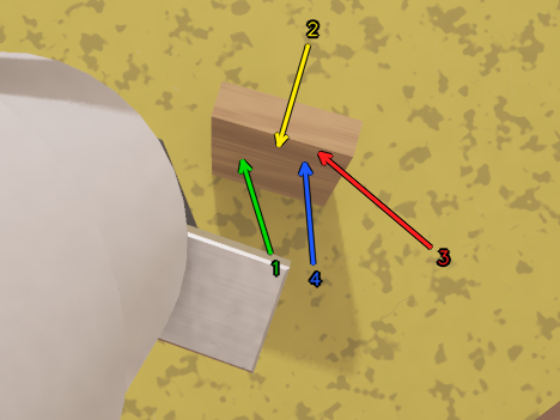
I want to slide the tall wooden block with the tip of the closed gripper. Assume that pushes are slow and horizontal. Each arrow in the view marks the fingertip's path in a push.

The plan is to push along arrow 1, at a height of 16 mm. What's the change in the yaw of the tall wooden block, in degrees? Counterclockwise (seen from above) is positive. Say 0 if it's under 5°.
-23
